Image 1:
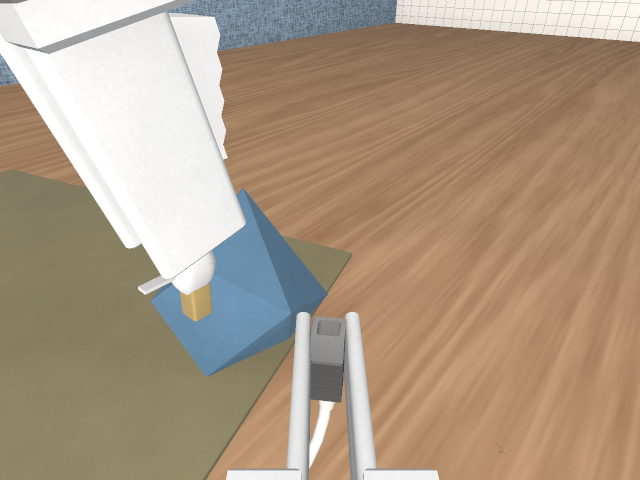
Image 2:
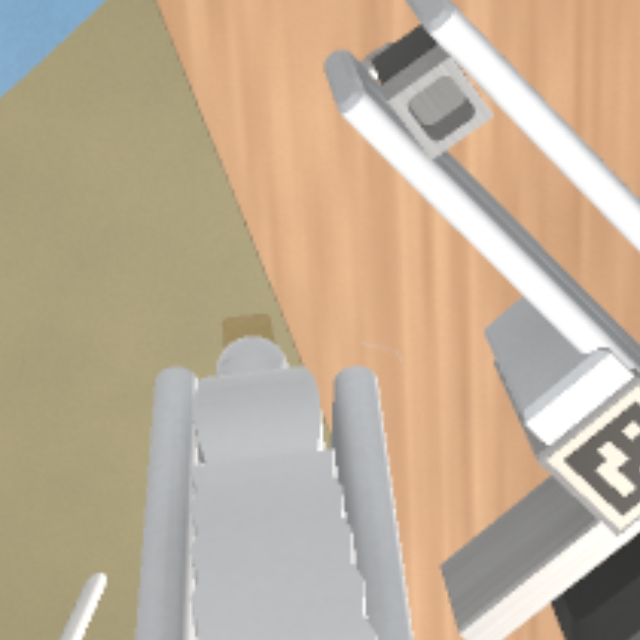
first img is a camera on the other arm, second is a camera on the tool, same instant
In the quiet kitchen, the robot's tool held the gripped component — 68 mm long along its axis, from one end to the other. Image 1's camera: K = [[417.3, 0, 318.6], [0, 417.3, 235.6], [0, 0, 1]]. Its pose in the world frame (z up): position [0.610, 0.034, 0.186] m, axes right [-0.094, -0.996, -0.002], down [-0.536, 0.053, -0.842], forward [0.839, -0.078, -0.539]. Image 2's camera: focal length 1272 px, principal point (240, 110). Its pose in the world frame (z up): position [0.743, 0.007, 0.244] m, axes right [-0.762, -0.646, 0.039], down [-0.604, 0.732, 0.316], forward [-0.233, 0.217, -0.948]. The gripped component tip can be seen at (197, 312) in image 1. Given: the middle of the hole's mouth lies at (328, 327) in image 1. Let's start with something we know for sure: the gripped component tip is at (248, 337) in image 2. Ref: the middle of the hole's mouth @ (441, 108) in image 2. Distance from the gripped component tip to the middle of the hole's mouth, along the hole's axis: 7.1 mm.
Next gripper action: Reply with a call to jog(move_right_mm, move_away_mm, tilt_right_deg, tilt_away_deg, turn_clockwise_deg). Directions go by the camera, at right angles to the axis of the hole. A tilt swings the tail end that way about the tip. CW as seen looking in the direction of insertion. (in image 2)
jog(27.0, -20.7, -3, -1, -31)

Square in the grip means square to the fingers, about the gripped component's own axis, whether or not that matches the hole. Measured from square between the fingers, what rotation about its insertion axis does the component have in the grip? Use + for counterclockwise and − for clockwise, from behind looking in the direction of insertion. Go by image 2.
6°

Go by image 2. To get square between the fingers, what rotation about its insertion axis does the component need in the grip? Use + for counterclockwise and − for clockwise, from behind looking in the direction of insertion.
-6°

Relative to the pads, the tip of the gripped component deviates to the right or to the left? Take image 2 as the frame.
left
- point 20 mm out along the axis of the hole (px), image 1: (330, 264)
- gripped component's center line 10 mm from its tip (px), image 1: (193, 280)
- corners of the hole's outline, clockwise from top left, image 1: (318, 319), (341, 321), (339, 336), (315, 334)
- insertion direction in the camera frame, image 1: [-0.01, 0.89, 0.46]
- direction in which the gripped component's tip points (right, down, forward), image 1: [-0.05, 0.87, 0.50]
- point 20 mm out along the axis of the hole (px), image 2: (468, 157)
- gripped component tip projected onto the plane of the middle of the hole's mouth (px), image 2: (248, 313)
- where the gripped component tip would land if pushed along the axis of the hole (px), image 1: (201, 333)
